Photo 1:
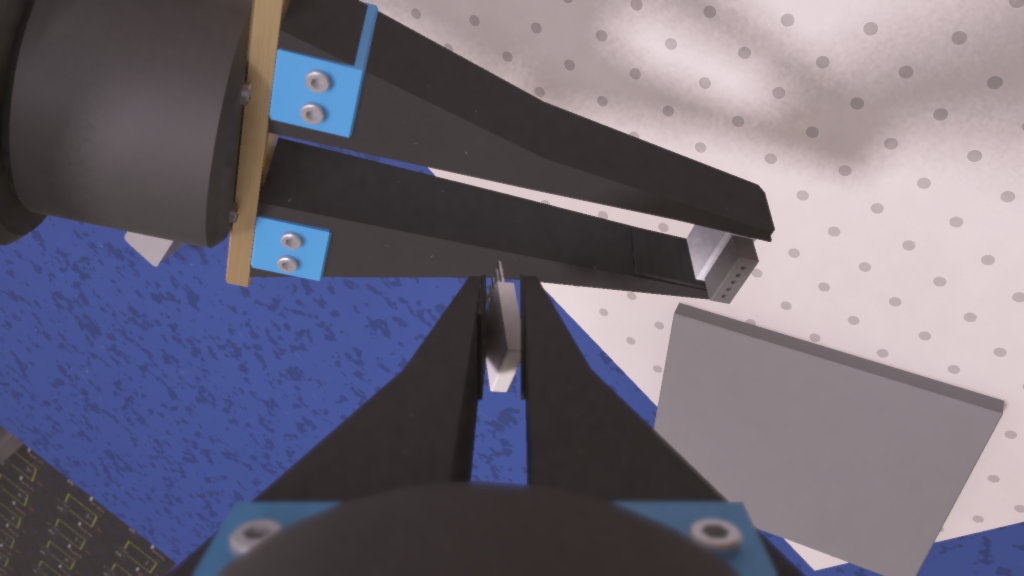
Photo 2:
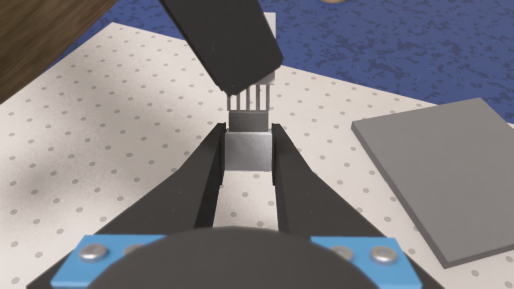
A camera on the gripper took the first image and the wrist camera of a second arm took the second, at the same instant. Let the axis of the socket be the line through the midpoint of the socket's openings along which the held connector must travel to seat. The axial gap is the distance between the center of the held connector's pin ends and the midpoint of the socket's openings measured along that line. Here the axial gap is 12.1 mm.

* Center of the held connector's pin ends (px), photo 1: (493, 278)
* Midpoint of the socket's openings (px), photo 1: (734, 282)
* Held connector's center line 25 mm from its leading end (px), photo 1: (507, 372)
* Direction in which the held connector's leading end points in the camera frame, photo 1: [-0.13, -0.74, 0.66]
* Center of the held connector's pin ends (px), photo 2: (248, 110)
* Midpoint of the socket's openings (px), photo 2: (248, 111)
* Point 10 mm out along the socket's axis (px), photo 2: (248, 86)
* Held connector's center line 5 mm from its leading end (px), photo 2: (248, 91)
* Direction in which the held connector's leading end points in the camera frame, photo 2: [0.00, 0.99, 0.17]
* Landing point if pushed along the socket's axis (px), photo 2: (247, 154)
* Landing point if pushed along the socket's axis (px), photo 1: (492, 239)
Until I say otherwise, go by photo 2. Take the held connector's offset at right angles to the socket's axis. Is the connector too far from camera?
No
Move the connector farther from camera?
Yes
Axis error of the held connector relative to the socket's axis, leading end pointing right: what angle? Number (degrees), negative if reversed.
0
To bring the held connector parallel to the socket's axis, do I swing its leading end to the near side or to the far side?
Far side
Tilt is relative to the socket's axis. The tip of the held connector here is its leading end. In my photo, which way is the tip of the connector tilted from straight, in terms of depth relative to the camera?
Toward the camera
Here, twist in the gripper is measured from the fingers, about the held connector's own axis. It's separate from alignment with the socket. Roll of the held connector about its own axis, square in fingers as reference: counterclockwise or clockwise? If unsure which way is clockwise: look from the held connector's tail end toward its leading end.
Clockwise
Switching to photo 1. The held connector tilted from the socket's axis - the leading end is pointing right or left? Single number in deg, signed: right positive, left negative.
-5
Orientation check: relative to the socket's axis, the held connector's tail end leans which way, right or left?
Right
